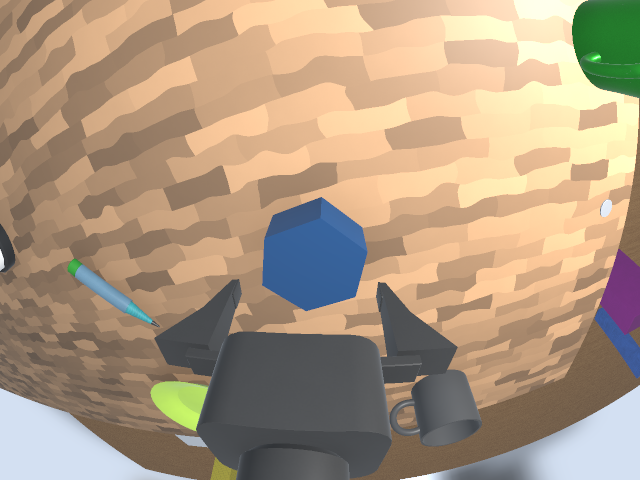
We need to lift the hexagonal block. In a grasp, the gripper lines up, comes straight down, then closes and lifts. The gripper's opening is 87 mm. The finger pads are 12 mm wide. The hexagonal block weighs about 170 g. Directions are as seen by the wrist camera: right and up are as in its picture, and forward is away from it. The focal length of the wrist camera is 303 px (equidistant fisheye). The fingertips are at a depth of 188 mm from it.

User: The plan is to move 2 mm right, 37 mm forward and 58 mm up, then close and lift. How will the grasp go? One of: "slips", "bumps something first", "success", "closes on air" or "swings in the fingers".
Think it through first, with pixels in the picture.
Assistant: Open fingertips: [255, 203] and [370, 204]
Their height above the table: 17 mm
Way in: clear.
The fingers overlap it by 22 mm from their tips.
They meet a corner or a slope.
That's too steep for friction to hold.
Answer: slips

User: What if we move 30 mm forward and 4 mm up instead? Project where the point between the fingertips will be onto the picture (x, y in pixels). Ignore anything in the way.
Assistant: [309, 276]

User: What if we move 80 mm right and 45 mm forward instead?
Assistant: [410, 278]

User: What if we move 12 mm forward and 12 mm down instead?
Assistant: [308, 303]

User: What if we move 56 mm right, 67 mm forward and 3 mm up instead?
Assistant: [376, 272]

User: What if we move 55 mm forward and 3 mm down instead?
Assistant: [310, 281]

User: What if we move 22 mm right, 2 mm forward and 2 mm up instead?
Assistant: [342, 284]

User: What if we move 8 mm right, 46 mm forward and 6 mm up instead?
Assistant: [320, 271]

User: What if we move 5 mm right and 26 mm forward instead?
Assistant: [316, 282]
